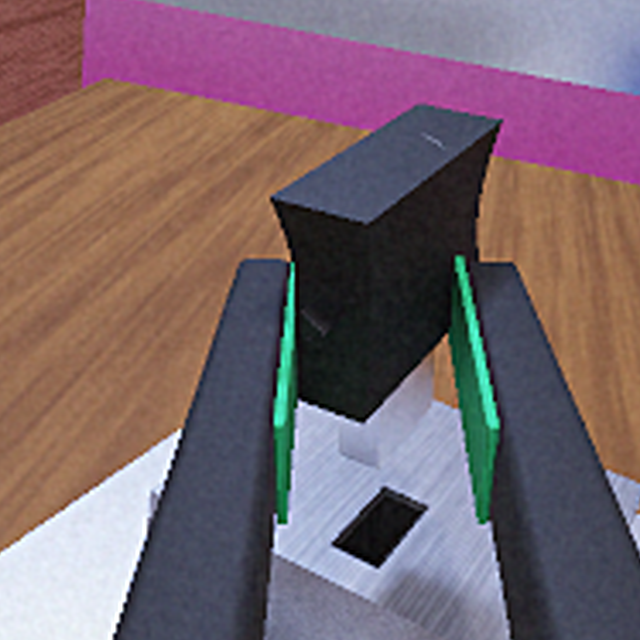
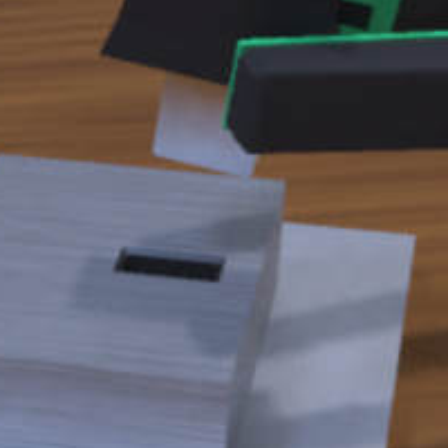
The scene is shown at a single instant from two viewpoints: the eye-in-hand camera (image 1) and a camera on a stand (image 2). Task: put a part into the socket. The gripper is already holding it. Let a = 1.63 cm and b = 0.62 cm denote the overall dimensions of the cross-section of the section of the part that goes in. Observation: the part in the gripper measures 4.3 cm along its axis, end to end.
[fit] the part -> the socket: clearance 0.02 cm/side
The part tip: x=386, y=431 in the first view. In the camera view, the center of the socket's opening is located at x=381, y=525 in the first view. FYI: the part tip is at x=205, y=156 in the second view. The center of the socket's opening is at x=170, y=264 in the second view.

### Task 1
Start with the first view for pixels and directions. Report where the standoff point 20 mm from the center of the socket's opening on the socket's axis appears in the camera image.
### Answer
x=404, y=417
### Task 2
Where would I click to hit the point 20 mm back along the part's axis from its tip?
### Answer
x=391, y=313
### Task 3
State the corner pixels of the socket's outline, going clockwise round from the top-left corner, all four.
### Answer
x=386, y=490, x=422, y=507, x=376, y=563, x=336, y=544
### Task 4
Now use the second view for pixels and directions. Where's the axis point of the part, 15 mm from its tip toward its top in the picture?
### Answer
x=221, y=69
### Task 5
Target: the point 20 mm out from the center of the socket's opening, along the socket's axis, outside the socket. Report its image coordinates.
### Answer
x=172, y=154
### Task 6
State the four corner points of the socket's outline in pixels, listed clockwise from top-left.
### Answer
x=126, y=249, x=221, y=259, x=214, y=279, x=118, y=269
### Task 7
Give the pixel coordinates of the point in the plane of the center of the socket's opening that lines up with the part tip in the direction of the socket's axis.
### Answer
x=201, y=268
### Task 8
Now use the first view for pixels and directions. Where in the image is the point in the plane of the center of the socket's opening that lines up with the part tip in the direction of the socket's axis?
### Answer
x=364, y=543
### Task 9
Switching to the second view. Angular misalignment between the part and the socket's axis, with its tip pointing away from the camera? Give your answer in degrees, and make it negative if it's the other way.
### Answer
6.0
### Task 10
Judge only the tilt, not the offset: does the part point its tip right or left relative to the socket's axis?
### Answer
Left
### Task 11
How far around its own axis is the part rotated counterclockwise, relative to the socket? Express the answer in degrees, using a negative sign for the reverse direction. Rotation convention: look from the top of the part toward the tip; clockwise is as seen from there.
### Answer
-1.4
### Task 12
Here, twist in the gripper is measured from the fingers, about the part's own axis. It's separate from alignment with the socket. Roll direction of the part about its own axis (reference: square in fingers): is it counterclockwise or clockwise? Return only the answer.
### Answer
Clockwise
